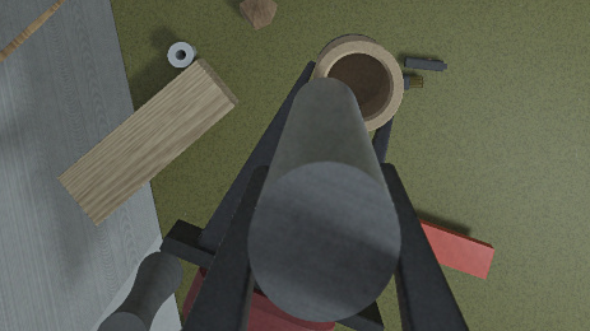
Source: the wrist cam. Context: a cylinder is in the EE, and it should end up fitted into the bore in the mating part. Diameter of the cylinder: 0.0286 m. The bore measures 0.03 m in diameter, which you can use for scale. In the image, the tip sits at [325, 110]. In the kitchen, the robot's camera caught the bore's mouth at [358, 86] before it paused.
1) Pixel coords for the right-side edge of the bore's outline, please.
[390, 85]

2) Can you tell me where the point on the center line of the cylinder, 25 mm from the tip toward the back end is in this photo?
[325, 125]

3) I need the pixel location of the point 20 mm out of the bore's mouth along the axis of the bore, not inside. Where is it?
[361, 95]

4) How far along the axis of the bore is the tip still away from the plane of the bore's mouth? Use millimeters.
Can't tell exactly when looking along the axis: roughly 0 to 22 mm. A look from the side would settle it.

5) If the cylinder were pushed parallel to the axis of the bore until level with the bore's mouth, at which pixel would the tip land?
[325, 105]

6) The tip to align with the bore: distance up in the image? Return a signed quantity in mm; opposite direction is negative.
+8.2

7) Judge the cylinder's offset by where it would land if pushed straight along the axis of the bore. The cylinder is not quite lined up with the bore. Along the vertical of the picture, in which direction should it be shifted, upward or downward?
Upward

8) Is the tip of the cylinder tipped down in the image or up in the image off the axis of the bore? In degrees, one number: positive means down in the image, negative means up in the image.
+2

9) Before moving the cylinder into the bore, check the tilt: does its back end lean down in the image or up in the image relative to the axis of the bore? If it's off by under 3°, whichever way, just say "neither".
neither

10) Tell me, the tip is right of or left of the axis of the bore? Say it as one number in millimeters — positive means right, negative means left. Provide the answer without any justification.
-15.1

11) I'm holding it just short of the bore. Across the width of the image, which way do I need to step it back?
To the right.

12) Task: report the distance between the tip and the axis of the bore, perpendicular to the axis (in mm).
17.2
